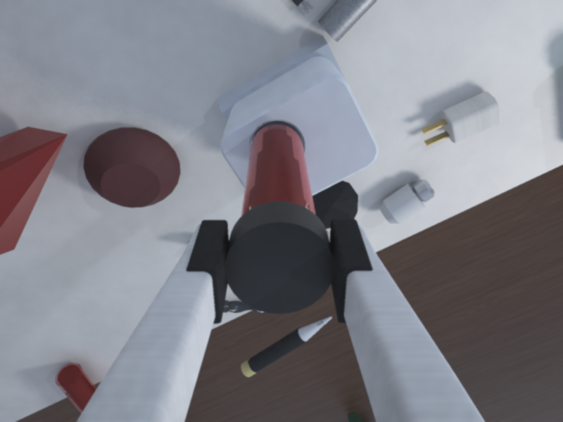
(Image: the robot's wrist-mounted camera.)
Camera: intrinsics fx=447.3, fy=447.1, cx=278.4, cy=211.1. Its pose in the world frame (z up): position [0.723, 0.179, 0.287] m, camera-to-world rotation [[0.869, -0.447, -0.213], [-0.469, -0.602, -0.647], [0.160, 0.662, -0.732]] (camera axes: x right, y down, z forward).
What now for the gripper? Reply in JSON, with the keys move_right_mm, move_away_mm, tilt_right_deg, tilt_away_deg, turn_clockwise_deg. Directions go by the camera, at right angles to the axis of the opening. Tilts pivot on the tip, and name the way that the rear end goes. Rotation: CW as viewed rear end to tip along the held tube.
{"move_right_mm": 0.1, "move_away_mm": 0.0, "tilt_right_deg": 0, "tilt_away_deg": 0, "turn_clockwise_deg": 0}
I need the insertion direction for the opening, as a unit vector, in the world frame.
[0.00, -0.30, -0.95]
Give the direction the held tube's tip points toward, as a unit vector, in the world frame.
[0.00, -0.30, -0.95]
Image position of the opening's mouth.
(277, 146)
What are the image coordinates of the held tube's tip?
(276, 149)
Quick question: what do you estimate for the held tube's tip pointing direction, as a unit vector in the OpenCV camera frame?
[-0.01, -0.45, 0.89]
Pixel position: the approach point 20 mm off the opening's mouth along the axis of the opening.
(277, 159)
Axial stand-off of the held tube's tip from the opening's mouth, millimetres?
4 mm
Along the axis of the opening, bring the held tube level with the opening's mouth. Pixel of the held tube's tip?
(276, 146)
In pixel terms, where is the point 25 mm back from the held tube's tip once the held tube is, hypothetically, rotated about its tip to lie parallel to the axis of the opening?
(277, 166)
